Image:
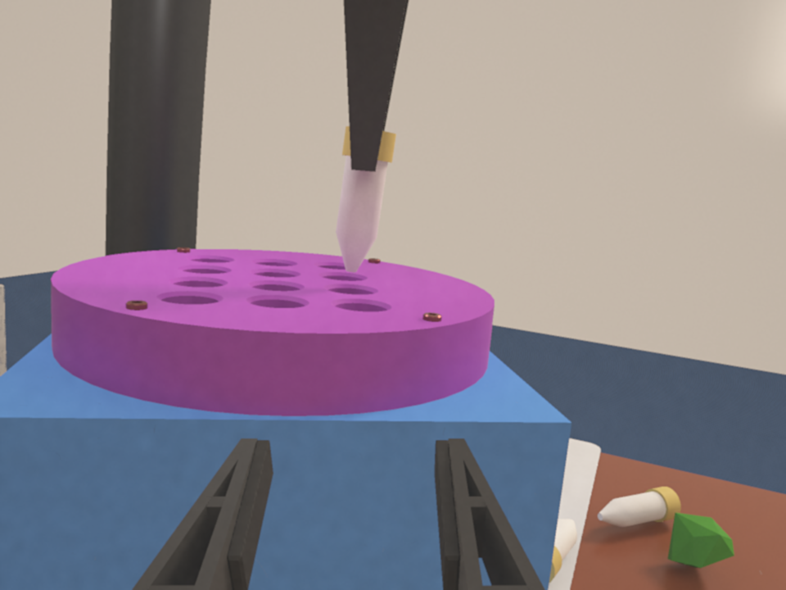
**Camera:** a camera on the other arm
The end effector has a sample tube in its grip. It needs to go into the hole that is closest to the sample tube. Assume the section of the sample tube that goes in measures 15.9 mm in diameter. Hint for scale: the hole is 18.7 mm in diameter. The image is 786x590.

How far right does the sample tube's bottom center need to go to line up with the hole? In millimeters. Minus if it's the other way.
0.5
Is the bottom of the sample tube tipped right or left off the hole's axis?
left
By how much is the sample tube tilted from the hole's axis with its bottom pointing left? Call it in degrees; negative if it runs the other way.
3.9
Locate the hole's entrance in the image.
(351, 289)
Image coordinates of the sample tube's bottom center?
(351, 271)
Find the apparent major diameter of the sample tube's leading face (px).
10 px
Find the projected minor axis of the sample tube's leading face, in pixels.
2 px
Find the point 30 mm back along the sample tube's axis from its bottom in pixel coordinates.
(362, 194)
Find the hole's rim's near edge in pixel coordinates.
(350, 293)
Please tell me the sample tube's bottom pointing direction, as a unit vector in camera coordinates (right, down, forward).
[-0.15, 0.97, 0.18]
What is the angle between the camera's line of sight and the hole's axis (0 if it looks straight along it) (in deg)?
79.4°
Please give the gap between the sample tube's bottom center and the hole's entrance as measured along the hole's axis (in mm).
7.0 mm
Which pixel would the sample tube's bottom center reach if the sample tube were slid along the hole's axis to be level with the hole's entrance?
(349, 289)
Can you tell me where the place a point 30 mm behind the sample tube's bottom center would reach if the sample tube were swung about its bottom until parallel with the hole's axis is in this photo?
(356, 193)
